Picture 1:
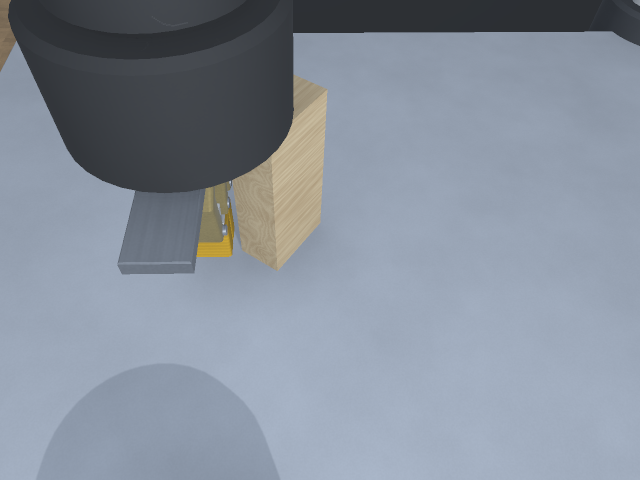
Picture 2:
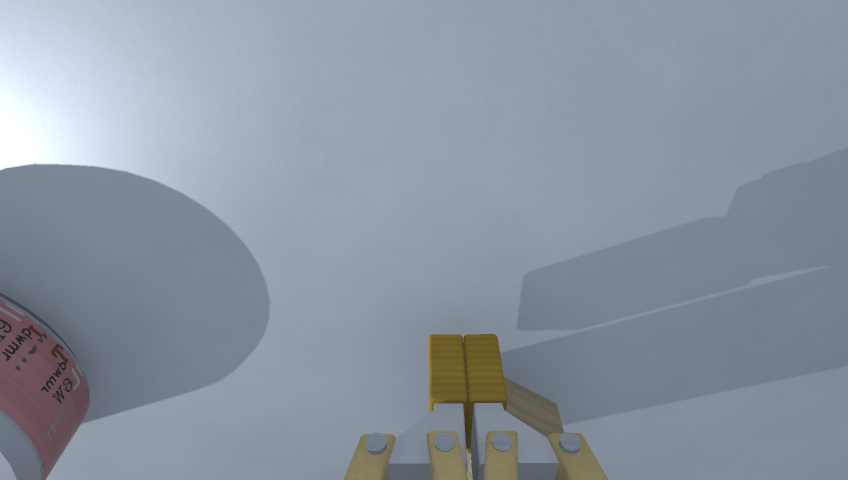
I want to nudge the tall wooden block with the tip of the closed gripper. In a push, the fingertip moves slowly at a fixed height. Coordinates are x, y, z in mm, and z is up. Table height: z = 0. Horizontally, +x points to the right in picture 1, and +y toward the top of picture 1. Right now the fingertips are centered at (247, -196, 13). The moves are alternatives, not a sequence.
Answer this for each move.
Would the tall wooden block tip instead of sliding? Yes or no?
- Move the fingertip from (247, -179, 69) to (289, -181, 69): Yes
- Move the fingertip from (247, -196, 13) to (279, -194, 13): No
